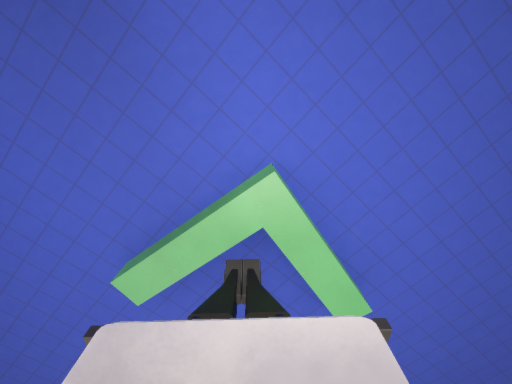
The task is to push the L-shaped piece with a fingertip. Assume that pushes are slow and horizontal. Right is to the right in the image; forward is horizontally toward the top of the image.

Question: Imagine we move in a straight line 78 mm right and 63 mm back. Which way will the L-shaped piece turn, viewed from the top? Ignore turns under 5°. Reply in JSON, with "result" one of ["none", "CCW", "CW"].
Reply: {"result": "none"}

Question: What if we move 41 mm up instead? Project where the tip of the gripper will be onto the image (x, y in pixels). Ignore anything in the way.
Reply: [240, 320]
